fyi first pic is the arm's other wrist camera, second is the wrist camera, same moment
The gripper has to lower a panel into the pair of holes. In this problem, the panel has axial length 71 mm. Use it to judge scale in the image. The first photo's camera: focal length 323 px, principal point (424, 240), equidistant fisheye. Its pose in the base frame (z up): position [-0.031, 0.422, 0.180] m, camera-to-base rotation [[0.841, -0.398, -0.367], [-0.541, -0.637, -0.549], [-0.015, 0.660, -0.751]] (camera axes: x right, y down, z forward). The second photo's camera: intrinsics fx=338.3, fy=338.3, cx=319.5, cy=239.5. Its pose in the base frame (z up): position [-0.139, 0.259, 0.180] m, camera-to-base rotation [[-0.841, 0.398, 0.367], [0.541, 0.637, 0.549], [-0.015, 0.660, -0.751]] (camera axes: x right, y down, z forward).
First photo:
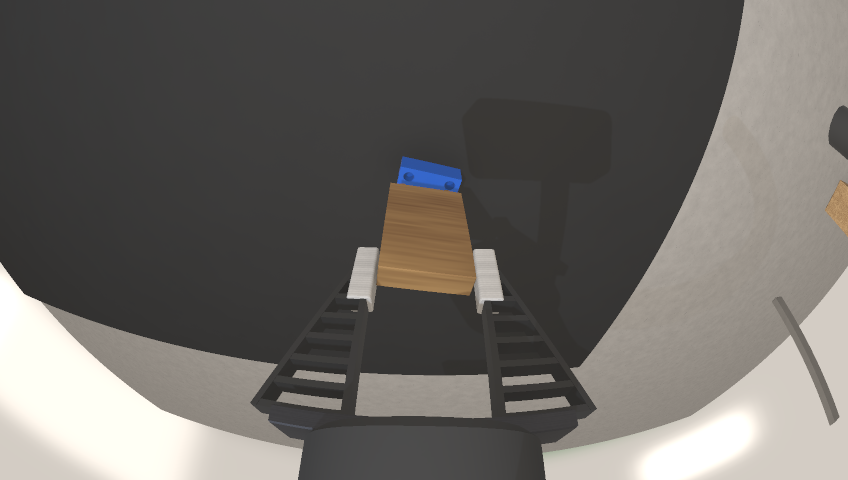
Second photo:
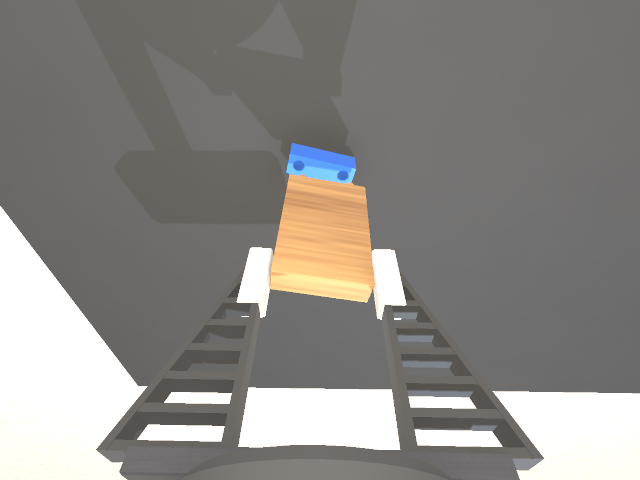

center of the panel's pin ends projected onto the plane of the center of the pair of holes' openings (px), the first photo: (424, 180)

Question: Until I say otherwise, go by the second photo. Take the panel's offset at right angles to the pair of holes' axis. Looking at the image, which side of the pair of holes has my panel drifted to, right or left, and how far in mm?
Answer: Right, 3 mm

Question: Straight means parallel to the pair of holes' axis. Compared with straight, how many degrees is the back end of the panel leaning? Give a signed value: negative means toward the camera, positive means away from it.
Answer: +2°

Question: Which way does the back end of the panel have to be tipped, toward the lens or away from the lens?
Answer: Toward the lens
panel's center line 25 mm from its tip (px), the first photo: (424, 215)
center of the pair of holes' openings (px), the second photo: (321, 170)
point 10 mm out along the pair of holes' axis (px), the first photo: (429, 190)
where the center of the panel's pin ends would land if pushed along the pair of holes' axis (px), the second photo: (326, 172)

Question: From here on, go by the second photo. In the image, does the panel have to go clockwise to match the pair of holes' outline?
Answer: Yes.
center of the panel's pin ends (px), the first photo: (424, 190)
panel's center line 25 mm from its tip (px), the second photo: (324, 211)
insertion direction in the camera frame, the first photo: [0.02, -0.66, 0.75]

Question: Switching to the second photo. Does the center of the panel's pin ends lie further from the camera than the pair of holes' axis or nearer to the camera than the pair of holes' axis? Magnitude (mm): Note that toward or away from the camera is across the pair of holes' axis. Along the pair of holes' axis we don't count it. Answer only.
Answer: 1 mm further

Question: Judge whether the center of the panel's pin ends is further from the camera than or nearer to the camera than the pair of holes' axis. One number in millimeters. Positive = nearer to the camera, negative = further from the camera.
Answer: -1
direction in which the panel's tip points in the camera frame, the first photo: [-0.01, -0.63, 0.77]
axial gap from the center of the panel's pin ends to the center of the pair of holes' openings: 11 mm
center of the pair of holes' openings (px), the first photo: (429, 181)

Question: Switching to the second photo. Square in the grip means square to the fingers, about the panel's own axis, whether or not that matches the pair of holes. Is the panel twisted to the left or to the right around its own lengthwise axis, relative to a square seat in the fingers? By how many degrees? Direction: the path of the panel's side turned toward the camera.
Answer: 10° right
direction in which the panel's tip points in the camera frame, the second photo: [0.04, -0.69, 0.73]

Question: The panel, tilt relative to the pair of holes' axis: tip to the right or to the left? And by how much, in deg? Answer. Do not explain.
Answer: 1° right
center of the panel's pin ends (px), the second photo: (326, 182)

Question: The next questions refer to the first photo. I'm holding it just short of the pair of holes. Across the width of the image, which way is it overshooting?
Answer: To the left.
